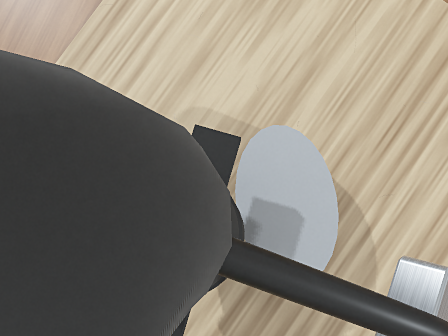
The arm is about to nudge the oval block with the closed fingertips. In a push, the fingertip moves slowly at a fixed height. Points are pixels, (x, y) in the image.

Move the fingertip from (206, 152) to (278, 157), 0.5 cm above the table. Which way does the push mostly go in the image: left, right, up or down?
right

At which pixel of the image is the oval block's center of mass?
(285, 206)

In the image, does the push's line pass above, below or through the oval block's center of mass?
Above it

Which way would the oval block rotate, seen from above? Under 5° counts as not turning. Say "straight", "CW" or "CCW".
CW
